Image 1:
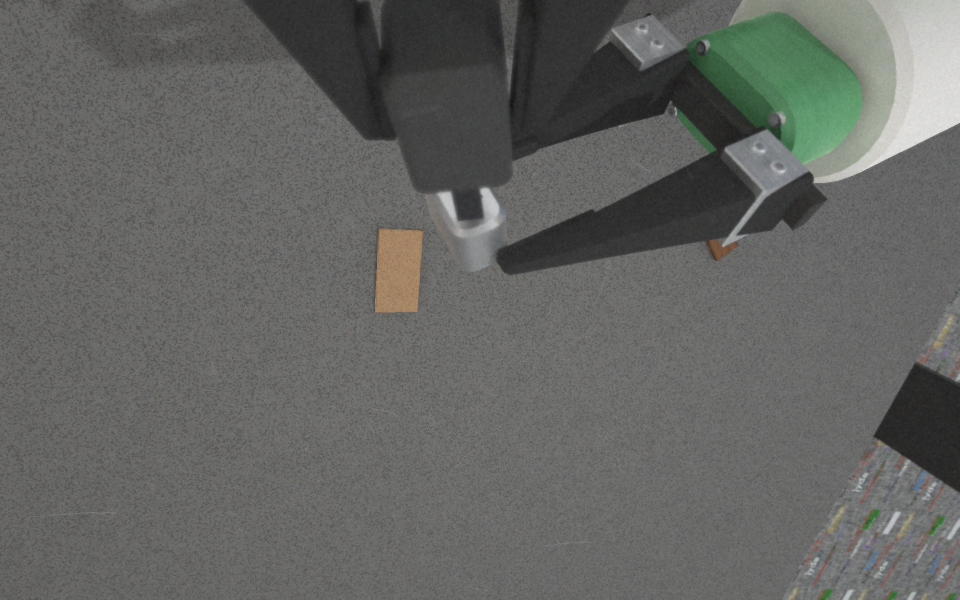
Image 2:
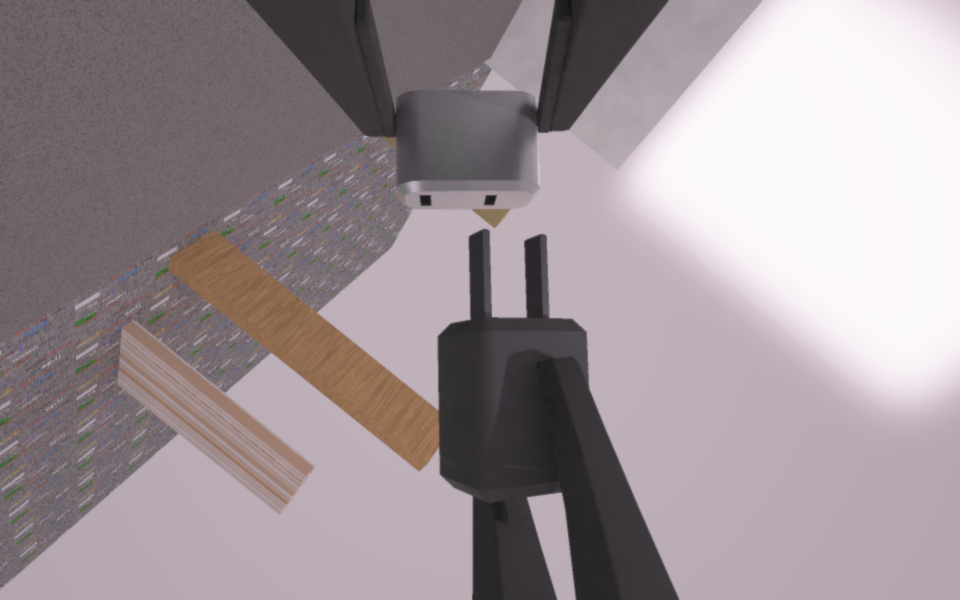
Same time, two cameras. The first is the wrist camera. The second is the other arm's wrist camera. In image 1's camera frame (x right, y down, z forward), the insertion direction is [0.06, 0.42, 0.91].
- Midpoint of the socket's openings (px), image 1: (458,181)
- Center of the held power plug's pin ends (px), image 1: (469,195)
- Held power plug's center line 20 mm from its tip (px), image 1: (459,140)
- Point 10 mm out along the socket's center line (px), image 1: (454,156)
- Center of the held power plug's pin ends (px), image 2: (507,234)
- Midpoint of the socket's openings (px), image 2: (458,200)
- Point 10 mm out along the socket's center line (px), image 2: (459,250)
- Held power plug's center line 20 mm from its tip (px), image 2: (510,335)
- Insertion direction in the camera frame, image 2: [-0.03, -0.99, 0.13]
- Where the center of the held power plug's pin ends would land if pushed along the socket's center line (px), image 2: (506,201)
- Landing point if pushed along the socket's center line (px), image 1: (471,211)

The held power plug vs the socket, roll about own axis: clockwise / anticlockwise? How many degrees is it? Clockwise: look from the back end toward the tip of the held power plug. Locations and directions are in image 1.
22.8° clockwise

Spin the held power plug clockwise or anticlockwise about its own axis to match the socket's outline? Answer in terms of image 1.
Anticlockwise

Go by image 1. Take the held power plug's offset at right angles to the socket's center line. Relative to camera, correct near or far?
Far

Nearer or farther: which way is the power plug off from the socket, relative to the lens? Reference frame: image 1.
Nearer

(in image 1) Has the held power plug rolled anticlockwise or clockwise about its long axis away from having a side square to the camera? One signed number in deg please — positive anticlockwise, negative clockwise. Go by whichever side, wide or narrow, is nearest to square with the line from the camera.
-5.3

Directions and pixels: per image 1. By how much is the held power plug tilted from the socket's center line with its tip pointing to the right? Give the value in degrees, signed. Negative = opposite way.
+1.3

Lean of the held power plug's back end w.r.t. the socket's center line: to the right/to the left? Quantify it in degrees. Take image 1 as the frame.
1.3° left
